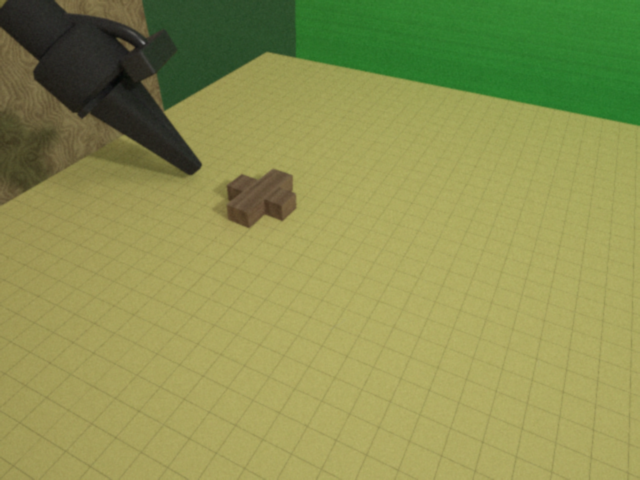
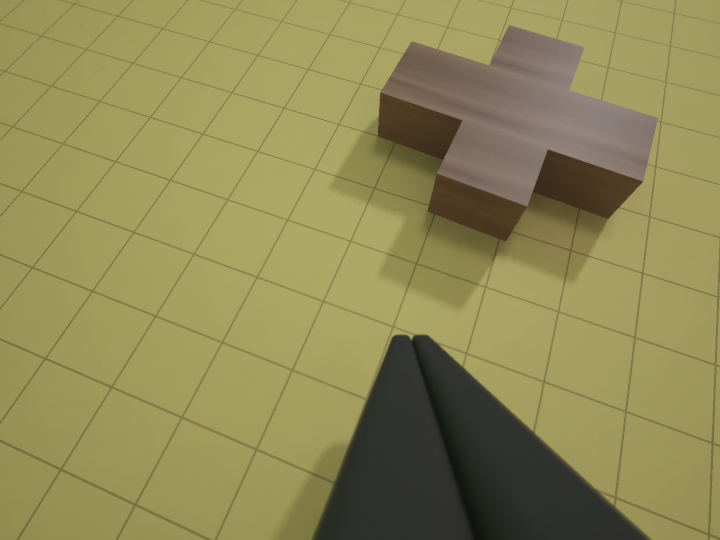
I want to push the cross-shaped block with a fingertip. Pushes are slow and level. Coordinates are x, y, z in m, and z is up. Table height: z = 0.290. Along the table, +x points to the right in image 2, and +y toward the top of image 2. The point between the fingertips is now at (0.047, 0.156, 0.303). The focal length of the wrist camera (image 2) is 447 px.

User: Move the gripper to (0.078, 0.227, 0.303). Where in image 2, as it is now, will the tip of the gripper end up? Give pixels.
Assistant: (501, 133)

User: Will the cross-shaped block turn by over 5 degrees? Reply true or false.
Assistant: false

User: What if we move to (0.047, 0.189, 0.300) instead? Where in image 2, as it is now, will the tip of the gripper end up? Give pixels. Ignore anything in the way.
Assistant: (402, 249)
